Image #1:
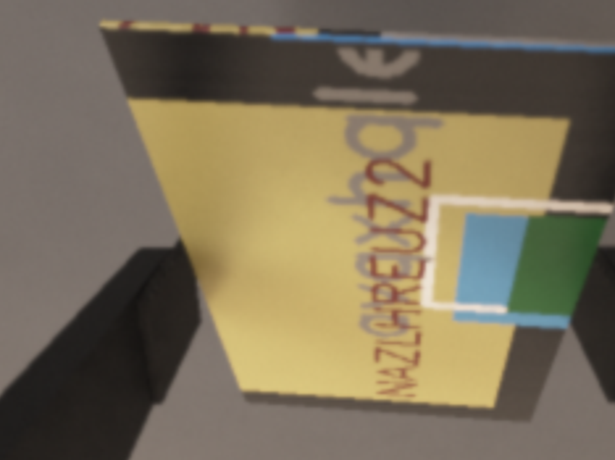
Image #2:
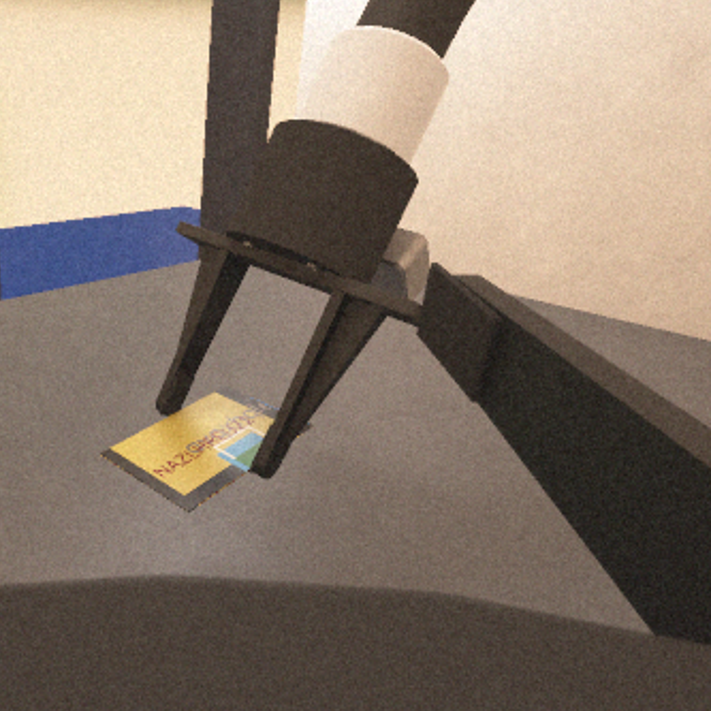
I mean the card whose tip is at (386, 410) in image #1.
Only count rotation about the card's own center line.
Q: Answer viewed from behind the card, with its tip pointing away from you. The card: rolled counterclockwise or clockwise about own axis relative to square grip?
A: clockwise
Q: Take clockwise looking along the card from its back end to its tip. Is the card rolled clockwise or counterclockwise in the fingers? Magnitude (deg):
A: 5° clockwise
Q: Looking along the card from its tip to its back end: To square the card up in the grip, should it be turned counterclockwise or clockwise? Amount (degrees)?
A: 5° clockwise
